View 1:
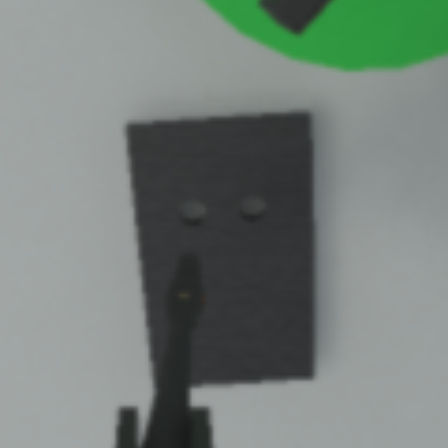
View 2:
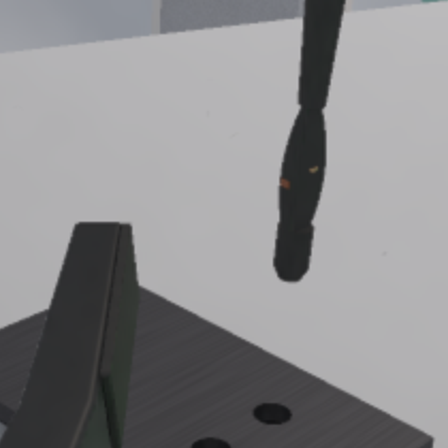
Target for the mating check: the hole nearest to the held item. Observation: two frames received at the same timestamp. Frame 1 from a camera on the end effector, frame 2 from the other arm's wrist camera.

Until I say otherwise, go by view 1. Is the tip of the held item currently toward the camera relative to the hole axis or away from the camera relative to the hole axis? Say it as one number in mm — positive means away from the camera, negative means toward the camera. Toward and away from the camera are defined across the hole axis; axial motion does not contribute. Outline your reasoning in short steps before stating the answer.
View 1: tip at (189, 260), hole at (192, 213)
View 2: tip at (289, 277), hole at (272, 413)
Let g be the gap along the axis, d the offset away from view 1's camera, and s the offset to the right in view 1
s ≈ -0.8 mm
In view 1 it looks 11.2 mm out along the axis: 0.42 g + 0.91 d = 11.2
In view 2 it looks 23.3 mm out along the axis: 0.83 g + 0.38 d - 0.41 s = 23.3
Solving: g = 27.9 mm, d = -0.6 mm
So: -0.6
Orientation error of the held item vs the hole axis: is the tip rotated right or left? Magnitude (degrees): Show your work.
Tip at (189, 260)
50 mm back along its center line: (173, 383)
If it were straight, that would be at (188, 384)
The difference has a component of 14.3 px left
At about 5.27 px/mm, that's 14.3 / 5.27 = 2.7 mm
Its back end leans asin(2.7 / 50) = 3° that way, so its tip points right
So: right, 3°
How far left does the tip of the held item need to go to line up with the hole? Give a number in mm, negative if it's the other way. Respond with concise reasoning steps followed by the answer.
Tip at (189, 260), hole at (192, 213)
Gap along the axis ≈ 28.0 mm
Pushed straight in, it lands at (190, 211)
Its miss has a component of 2.8 px left
Scale that way ≈ 3.77 px/mm
Offset = 2.8 / 3.77 = 0.7 mm
So: -0.7
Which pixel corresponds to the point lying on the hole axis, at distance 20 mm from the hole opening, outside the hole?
(192, 248)
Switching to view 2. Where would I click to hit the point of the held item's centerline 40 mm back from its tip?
(318, 50)
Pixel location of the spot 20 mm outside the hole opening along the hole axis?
(280, 317)
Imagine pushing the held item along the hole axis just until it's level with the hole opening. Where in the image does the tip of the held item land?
(277, 413)
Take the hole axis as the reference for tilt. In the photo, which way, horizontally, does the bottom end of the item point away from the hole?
Left
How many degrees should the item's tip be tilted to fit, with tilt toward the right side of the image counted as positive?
2°
